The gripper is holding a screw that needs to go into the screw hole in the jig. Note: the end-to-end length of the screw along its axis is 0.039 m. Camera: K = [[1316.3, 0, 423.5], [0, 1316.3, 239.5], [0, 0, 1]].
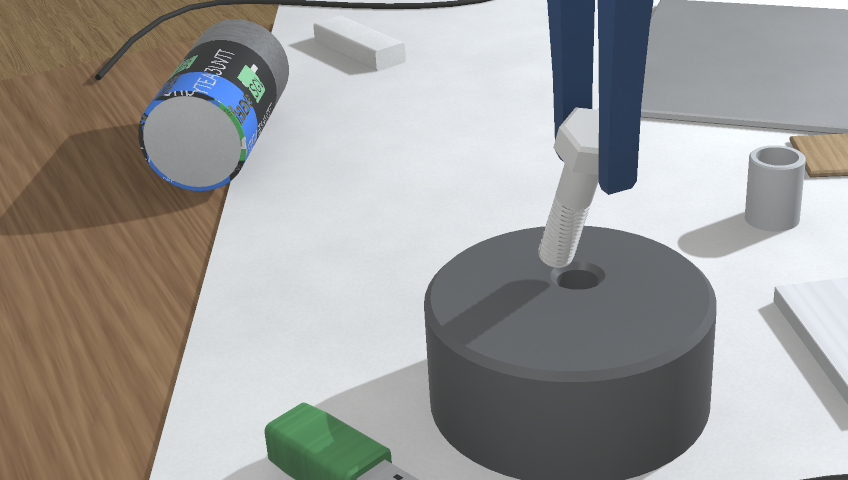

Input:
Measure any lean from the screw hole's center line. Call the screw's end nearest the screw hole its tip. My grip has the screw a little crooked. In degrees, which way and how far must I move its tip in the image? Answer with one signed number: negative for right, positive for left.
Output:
-12°
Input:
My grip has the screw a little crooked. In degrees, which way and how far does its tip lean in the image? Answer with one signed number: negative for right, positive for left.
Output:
12°
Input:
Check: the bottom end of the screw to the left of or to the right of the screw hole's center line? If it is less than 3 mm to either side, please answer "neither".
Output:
left
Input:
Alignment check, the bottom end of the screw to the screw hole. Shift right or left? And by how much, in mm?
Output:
right, 4.9 mm
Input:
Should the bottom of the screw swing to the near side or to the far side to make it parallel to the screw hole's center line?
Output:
near side
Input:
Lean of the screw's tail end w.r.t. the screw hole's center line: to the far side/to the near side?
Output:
near side
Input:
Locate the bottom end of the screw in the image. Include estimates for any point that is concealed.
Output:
(555, 255)
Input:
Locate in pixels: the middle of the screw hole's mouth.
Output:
(577, 275)
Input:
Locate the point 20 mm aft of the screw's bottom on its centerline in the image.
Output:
(574, 193)
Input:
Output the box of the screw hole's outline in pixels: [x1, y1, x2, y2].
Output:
[556, 264, 599, 286]
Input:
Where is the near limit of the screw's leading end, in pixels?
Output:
(554, 268)
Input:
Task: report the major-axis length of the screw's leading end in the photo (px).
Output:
35 px
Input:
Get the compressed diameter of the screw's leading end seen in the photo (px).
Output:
26 px
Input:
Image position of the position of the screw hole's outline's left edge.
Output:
(556, 275)
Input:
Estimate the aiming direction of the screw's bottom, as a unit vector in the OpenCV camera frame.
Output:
[-0.13, 0.65, 0.75]
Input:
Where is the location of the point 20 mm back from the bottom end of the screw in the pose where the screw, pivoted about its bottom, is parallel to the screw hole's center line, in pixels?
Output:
(554, 173)
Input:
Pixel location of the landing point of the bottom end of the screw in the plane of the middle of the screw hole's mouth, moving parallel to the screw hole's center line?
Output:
(555, 274)
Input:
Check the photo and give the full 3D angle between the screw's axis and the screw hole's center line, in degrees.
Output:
23°
